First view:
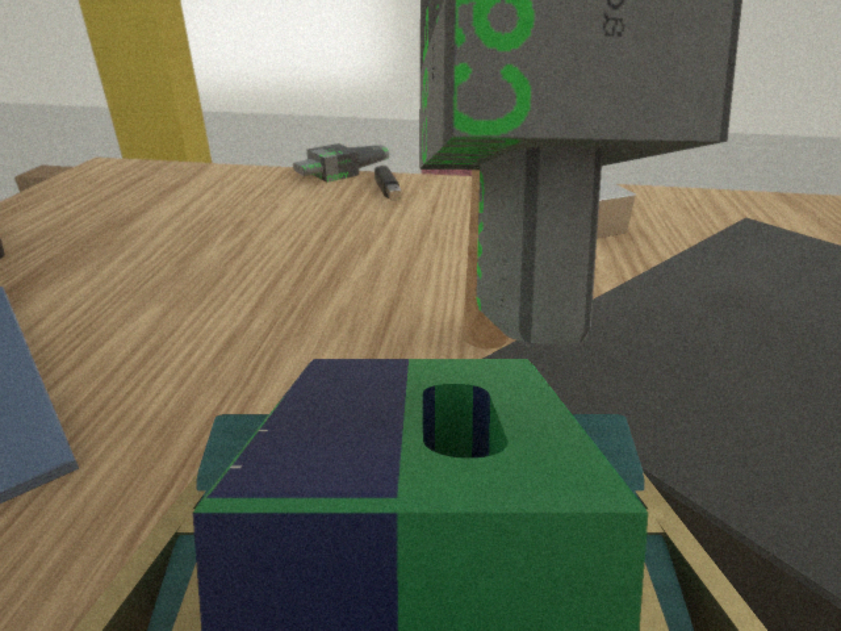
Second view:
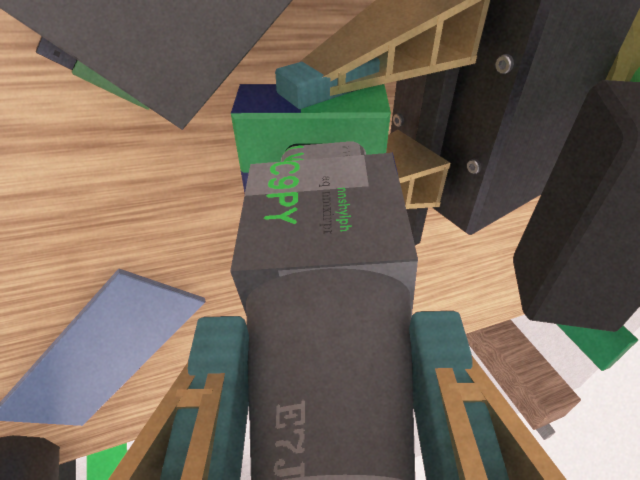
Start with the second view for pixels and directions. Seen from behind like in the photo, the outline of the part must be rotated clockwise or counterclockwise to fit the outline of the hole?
clockwise
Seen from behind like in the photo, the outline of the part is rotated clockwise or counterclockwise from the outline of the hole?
counterclockwise
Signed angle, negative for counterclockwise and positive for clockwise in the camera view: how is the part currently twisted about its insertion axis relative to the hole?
-4.6°
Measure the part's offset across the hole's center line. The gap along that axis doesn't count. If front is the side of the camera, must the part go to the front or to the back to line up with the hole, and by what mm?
To the back, 5.9 mm.
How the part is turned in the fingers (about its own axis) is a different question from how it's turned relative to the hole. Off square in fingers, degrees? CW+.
-3.5°
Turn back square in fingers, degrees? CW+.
+3.5°
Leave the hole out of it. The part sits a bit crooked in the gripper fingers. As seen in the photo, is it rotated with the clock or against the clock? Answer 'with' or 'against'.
against
